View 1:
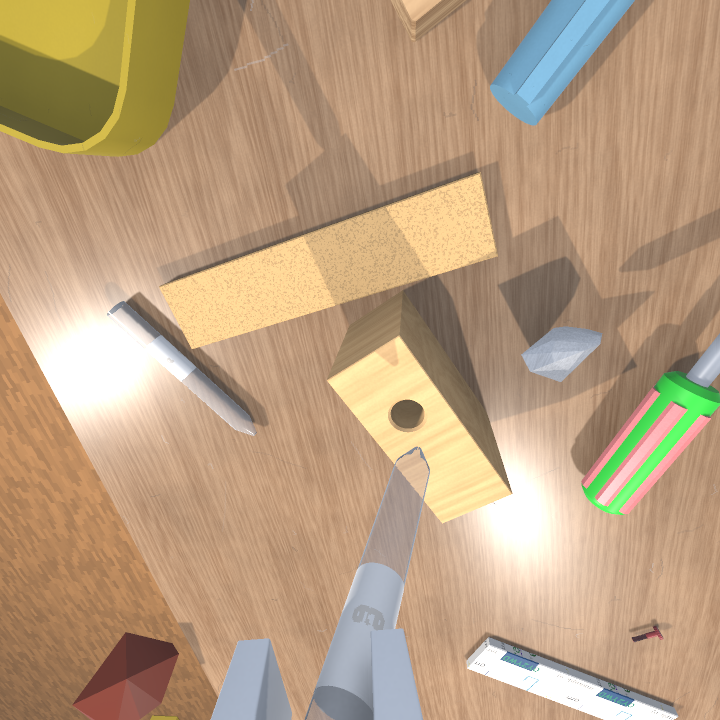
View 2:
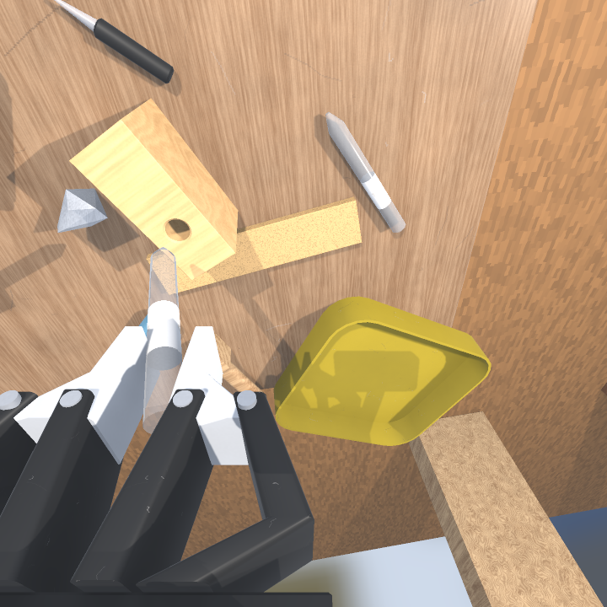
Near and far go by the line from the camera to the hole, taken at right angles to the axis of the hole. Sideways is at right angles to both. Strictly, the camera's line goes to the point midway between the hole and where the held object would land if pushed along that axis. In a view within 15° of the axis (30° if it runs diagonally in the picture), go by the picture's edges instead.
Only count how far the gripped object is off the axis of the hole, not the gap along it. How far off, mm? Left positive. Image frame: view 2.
3 mm
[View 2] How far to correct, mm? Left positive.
-3 mm
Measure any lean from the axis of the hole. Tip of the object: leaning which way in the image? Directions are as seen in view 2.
Left
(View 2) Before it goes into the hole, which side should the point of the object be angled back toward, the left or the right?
It should be angled back toward the right.
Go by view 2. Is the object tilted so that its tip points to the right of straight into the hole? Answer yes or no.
no
